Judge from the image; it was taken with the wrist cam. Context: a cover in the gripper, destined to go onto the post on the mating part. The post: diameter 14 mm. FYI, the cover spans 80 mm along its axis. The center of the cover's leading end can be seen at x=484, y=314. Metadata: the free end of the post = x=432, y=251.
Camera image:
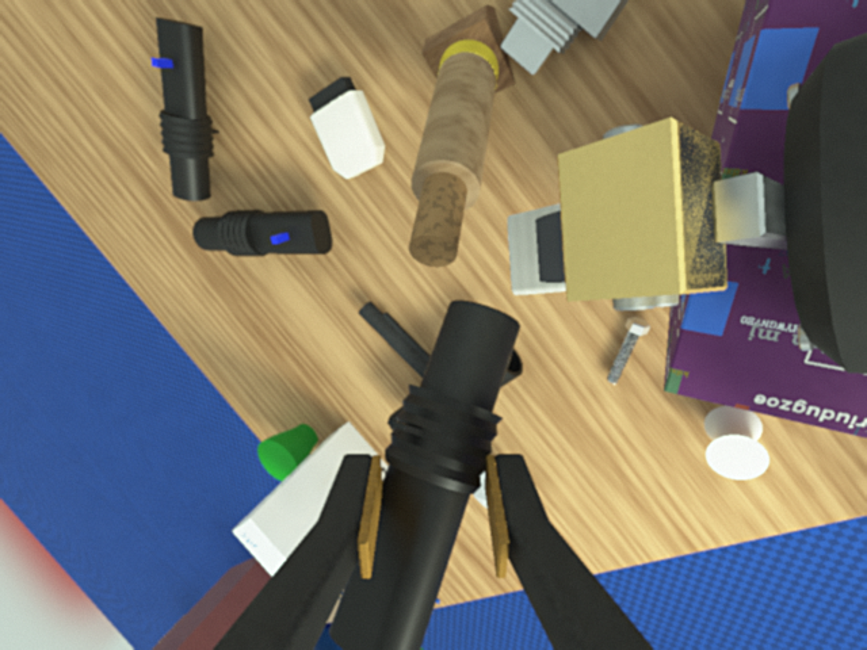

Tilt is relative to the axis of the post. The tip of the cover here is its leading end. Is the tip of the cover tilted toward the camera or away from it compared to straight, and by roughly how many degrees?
Toward the camera, 19°

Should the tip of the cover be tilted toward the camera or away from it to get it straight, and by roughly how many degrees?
Away from the camera, 19°

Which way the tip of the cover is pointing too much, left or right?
It points too much to the right.

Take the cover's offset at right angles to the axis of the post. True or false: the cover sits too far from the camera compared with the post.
False

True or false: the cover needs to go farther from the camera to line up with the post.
True

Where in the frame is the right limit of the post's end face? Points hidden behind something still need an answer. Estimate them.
x=456, y=255

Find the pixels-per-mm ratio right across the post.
3.5

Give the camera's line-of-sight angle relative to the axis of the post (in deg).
51

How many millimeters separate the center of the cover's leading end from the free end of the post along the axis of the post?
21 mm

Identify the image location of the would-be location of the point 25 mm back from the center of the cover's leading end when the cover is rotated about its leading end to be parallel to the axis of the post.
x=473, y=408

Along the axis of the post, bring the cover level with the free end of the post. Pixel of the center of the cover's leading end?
x=492, y=248
